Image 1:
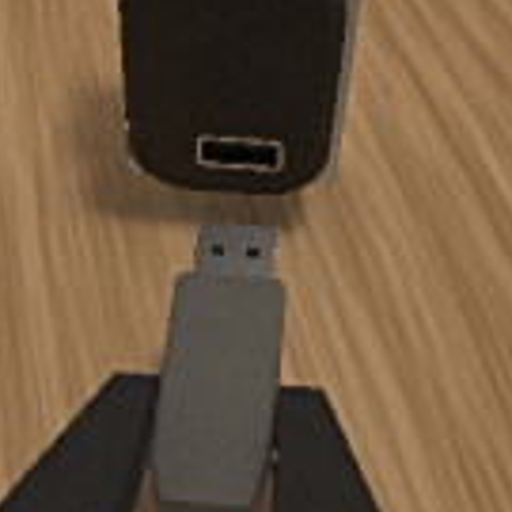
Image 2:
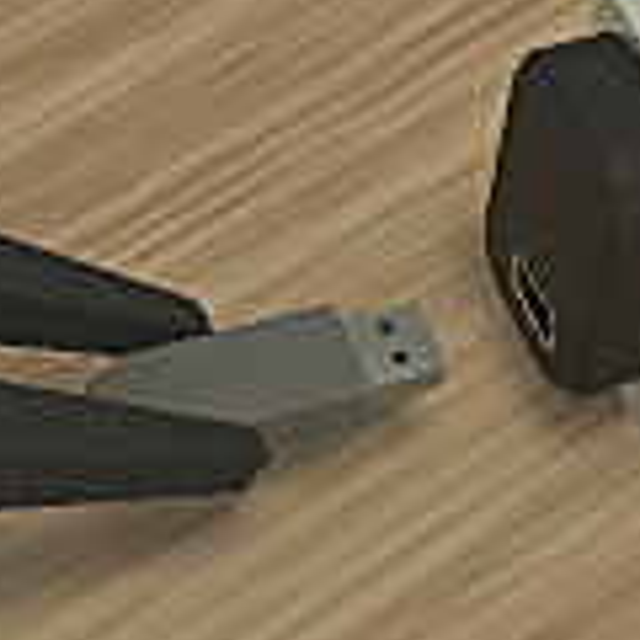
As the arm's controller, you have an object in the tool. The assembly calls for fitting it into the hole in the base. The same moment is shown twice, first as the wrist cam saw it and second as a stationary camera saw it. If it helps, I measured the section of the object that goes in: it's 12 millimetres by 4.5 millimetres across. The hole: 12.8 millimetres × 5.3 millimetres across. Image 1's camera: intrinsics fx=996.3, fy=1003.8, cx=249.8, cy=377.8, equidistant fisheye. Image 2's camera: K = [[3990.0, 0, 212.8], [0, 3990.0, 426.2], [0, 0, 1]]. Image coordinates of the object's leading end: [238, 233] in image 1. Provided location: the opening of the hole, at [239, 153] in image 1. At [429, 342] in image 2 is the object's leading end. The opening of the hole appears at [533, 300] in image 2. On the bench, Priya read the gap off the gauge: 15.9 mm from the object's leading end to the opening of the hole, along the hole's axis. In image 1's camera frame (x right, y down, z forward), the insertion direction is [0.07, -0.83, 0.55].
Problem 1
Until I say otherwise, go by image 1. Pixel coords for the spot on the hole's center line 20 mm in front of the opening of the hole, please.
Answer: [229, 244]

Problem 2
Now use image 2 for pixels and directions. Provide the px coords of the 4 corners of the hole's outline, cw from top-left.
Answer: [517, 254], [554, 324], [549, 347], [512, 277]

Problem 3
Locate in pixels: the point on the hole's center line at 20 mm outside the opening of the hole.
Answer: [400, 335]

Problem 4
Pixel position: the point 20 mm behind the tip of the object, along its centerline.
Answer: [295, 377]

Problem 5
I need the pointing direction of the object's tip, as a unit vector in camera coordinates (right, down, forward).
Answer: [0.94, -0.24, 0.25]

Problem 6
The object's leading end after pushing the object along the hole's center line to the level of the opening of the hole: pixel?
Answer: [534, 314]

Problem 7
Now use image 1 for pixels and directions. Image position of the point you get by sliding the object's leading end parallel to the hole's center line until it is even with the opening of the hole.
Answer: [246, 162]

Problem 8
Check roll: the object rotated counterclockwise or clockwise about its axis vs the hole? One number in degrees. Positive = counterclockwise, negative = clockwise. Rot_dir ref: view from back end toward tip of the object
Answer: 0

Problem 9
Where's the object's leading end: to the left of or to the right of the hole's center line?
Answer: Right

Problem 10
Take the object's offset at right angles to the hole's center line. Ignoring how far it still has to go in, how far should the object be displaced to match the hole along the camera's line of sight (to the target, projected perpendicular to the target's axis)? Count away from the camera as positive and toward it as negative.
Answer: -1.8 mm
